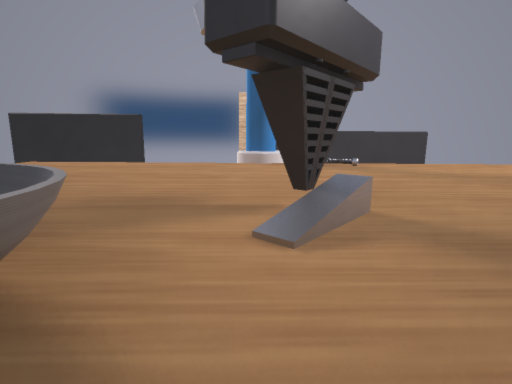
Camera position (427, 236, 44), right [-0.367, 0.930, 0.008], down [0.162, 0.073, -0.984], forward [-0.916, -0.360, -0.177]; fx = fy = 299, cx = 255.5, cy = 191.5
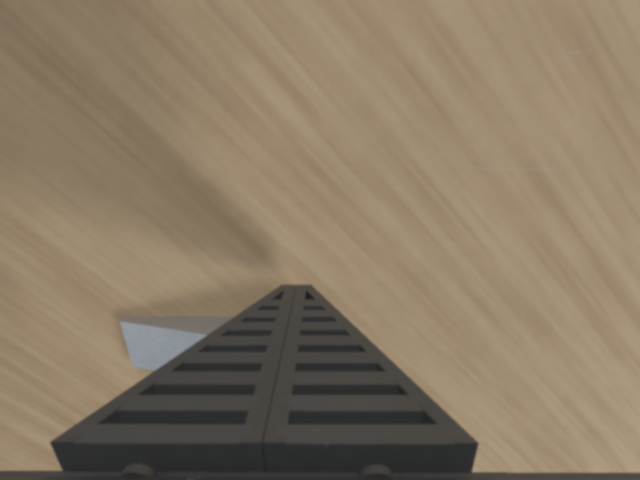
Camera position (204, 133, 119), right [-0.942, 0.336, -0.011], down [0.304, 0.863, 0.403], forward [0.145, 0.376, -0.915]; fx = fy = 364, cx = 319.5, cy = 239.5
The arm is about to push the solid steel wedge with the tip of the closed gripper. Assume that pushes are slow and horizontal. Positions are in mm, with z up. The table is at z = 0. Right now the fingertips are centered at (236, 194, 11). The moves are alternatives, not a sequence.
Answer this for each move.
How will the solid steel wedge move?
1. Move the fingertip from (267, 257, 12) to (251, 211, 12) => It slides, and turns counterclockwise by about 25° (seen from above).
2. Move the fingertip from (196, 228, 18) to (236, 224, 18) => It slides along with almost no turn.
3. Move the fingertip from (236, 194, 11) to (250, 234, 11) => It slides, and turns clockwise by about 35° (seen from above).
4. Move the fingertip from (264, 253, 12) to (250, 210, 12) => It slides, and turns counterclockwise by about 25° (seen from above).
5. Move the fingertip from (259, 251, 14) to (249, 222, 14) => It slides, and turns counterclockwise by about 15° (seen from above).
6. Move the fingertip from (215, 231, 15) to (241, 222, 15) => It slides along with almost no turn.
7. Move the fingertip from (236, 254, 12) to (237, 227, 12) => It slides, and turns counterclockwise by about 15° (seen from above).
